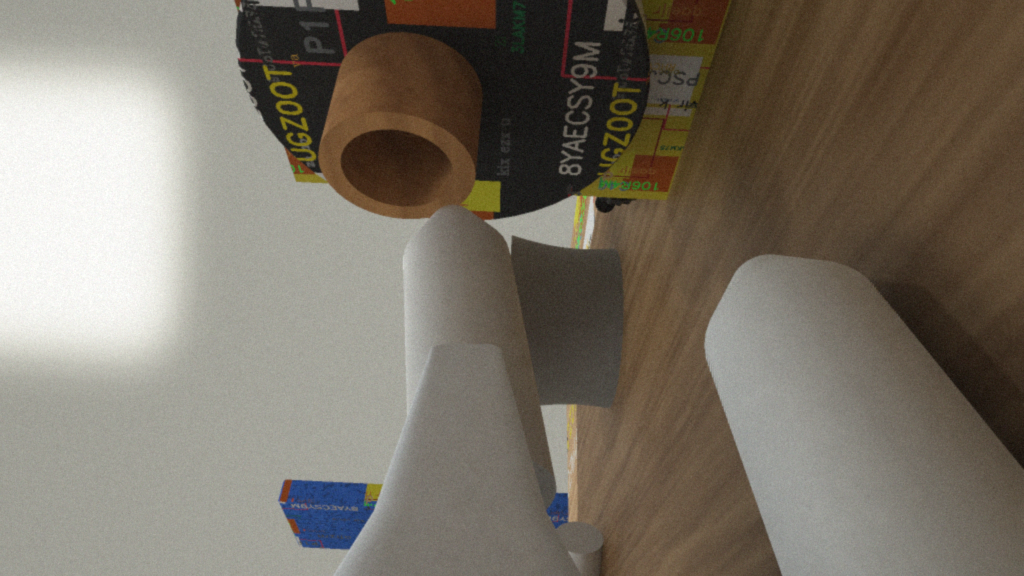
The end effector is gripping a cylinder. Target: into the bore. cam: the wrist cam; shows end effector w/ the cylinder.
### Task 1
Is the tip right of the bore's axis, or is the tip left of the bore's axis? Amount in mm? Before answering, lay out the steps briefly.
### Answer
Tip at (452, 222), bore at (397, 170)
Gap along the axis ≈ 8.3 mm
Pushed straight in, it lands at (455, 191)
Its miss has a component of 60.5 px right
Scale that way ≈ 4.75 px/mm
Offset = 60.5 / 4.75 = 12.7 mm
Final answer: right, 12.7 mm
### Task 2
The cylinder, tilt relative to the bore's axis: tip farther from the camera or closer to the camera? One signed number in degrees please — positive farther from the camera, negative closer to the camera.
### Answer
16
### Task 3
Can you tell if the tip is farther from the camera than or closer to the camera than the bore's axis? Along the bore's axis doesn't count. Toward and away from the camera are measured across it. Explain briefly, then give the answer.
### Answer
Tip at (452, 222), bore at (397, 170)
Gap along the axis ≈ 8.3 mm
Pushed straight in, it lands at (455, 191)
Its miss has a component of 11.9 px farther from the camera
Scale that way ≈ 3.1 px/mm
Offset = 11.9 / 3.1 = 3.8 mm
Final answer: farther
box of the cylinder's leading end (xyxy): [431, 204, 473, 238]
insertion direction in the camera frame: [0.04, -0.84, 0.54]
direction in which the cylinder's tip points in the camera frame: [-0.13, -0.67, 0.73]
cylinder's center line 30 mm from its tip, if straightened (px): (438, 348)
